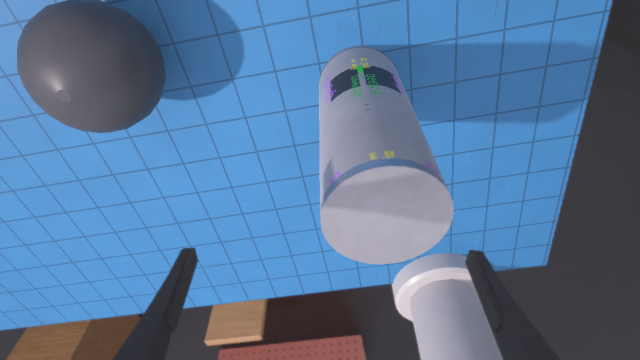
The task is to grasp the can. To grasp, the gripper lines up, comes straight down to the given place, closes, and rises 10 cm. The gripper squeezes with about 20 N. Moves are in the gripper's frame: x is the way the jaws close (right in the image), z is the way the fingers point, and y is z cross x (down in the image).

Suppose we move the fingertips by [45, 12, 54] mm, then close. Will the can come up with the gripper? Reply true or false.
false

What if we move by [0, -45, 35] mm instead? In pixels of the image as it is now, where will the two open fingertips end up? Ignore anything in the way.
[199, 78] and [468, 82]

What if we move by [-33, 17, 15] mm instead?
[127, 252] and [358, 254]

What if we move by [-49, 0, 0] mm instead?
[45, 252] and [317, 254]

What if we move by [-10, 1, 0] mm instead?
[165, 254] and [435, 256]
